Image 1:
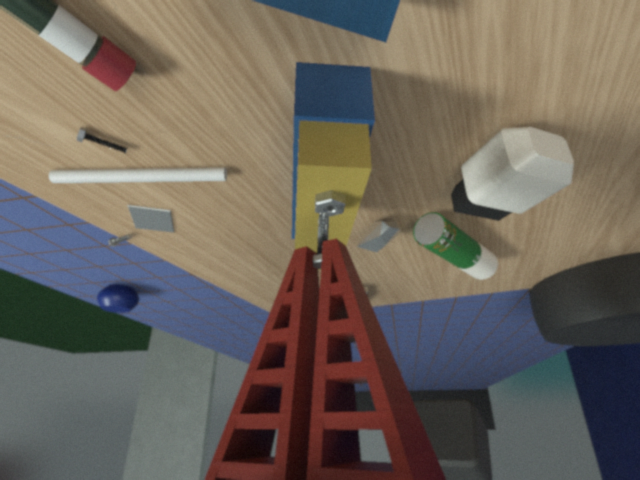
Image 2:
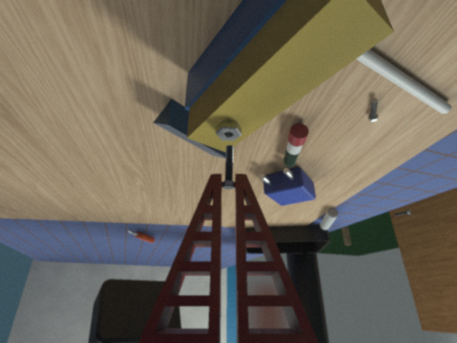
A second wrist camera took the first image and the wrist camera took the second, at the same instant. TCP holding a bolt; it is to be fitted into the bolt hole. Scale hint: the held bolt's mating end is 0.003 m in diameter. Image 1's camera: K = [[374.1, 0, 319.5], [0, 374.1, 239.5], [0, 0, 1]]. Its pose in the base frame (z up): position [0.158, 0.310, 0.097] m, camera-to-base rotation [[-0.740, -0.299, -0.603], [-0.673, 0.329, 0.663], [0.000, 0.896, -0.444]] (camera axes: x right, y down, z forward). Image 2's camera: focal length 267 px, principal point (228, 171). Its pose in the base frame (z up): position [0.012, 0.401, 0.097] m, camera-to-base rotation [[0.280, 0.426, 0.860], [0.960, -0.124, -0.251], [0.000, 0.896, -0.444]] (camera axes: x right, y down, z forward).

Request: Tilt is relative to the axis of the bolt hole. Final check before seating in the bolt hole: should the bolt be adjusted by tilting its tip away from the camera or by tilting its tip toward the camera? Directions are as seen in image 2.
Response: It should be adjusted by tilting its tip 7° away from the camera.
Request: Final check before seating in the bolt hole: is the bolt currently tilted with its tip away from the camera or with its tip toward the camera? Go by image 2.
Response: It is tilted with its tip 7° toward the camera.
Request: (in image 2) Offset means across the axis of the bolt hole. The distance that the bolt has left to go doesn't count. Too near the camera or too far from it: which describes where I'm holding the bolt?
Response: Too far from it.
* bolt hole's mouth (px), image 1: (329, 209)
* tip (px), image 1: (323, 215)
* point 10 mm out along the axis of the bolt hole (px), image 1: (330, 239)
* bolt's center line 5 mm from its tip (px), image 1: (323, 230)
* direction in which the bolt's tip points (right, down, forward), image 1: [0.04, -0.83, 0.55]
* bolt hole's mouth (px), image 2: (228, 134)
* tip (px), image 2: (229, 146)
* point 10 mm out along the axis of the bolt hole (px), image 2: (228, 158)
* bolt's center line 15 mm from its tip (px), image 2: (228, 184)
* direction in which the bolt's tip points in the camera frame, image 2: [0.03, -0.94, 0.33]
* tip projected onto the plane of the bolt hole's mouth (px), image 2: (229, 138)
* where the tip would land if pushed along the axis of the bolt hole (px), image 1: (323, 205)
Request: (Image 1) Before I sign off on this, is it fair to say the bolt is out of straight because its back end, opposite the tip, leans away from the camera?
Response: No
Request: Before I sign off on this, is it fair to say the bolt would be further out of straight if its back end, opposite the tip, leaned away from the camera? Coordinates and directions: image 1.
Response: No
